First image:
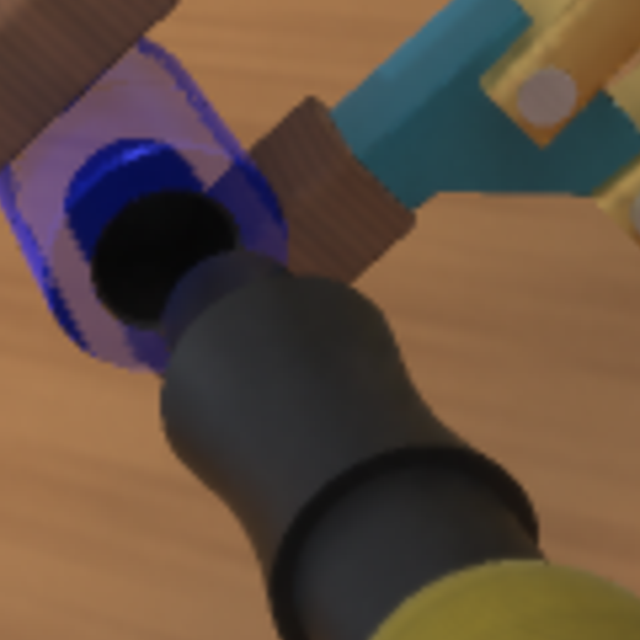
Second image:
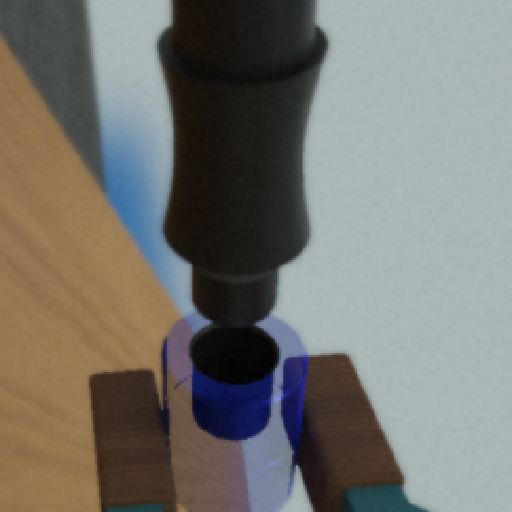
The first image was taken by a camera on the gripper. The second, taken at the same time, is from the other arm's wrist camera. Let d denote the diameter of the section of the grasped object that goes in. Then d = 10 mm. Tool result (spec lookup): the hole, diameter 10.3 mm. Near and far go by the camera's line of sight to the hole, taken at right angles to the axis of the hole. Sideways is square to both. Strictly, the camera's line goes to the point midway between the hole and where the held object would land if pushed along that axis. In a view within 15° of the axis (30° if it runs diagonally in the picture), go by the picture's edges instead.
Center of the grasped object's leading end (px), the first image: (231, 315)
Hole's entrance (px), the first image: (167, 261)
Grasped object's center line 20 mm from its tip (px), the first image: (328, 457)
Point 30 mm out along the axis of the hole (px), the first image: (290, 467)
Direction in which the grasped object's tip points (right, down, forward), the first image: [-0.22, -0.42, 0.88]
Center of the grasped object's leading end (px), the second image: (233, 298)
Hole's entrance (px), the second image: (233, 351)
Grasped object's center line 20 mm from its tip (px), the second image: (237, 157)
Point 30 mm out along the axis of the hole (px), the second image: (243, 149)
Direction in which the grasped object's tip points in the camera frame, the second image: [0.09, 0.79, 0.60]
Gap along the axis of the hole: 10.5 mm
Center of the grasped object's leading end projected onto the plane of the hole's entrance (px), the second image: (230, 361)
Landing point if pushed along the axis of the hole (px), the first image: (191, 250)
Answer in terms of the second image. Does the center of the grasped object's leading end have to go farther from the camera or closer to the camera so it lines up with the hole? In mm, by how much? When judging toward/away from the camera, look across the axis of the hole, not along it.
1.8 mm farther
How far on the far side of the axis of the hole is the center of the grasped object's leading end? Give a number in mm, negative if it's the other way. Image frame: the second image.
-1.8
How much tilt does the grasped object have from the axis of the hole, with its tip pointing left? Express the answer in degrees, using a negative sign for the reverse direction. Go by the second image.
-1
